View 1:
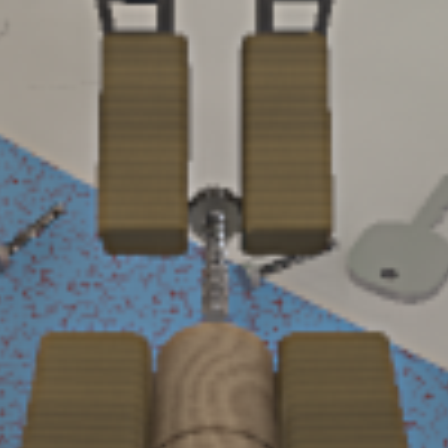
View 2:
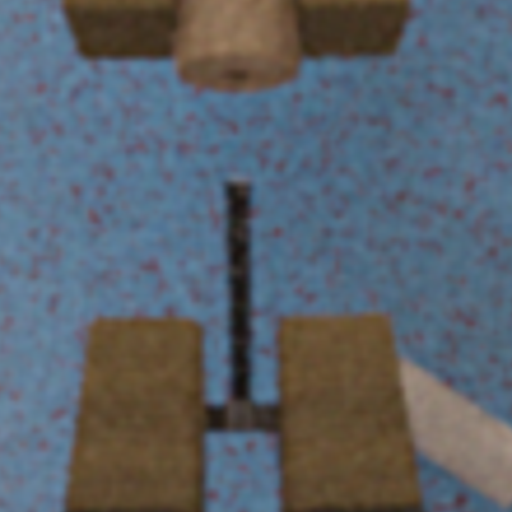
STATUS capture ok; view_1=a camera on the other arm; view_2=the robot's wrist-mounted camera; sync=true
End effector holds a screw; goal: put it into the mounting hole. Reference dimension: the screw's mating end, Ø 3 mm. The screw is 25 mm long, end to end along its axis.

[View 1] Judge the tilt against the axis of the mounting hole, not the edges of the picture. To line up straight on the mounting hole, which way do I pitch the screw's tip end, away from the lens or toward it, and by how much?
Away from the lens, 3°
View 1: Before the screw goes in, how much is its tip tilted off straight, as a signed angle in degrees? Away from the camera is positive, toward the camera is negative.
-3°
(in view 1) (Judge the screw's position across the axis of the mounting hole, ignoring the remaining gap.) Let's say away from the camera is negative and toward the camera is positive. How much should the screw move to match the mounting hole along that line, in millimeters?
+1 mm
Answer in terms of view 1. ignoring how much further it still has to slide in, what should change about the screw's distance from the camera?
make it closer
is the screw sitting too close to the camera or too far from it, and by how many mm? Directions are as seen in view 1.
too far from the camera, 1 mm
